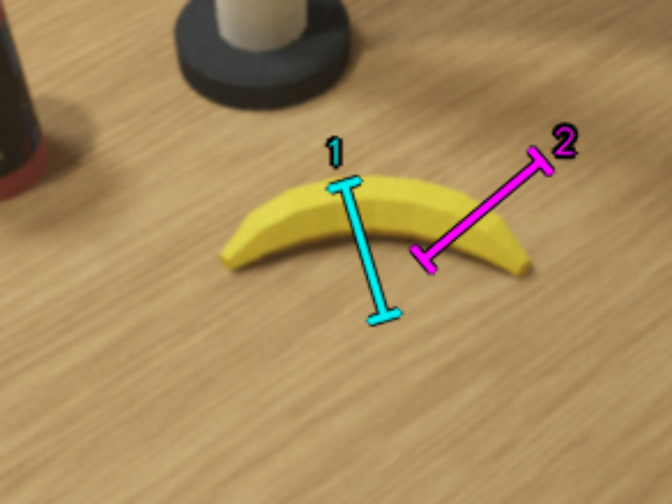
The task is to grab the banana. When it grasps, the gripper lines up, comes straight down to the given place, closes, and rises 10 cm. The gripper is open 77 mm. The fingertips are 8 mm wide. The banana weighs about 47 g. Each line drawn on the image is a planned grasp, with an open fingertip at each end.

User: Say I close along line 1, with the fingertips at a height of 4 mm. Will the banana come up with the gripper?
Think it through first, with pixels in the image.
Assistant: Open fingertips: (344, 184) and (384, 316)
Way in: clear.
The fingers overlap it by 19 mm from their tips.
Width at the pads: 26 mm
Once gripped, the pads press on it head-on.
Weight: about 47 g
Center of mass: (375, 217), 11 mm horizontally from the middle of where it's gripped
The pads can hold that.
Answer: Yes.
